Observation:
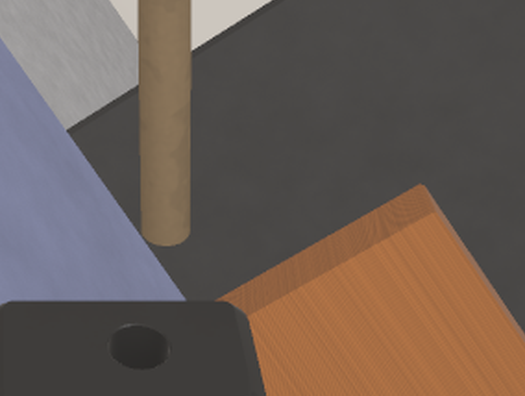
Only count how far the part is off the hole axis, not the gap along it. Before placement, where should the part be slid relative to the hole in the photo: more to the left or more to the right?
It should be slid more to the left.

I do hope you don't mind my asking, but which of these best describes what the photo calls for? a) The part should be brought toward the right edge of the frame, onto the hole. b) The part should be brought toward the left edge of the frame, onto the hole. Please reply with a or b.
b

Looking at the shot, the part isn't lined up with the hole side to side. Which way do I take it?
Left

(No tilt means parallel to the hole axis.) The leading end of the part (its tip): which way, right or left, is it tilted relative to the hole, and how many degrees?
Right, 4°

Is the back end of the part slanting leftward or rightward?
It slants leftward.

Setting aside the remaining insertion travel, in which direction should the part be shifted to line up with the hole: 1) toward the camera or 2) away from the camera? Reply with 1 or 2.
1

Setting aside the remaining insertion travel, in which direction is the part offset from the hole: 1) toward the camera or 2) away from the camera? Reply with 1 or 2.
2

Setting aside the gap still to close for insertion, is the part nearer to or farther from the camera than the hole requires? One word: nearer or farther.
farther
